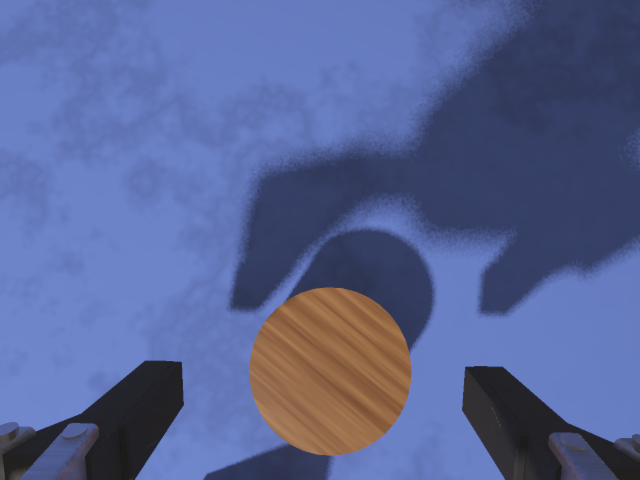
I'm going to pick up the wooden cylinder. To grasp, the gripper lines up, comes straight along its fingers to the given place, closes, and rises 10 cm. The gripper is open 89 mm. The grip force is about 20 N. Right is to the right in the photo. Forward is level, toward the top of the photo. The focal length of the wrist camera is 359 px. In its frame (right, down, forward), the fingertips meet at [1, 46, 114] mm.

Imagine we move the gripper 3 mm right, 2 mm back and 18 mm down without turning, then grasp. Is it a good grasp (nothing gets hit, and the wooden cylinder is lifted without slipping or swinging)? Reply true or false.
true
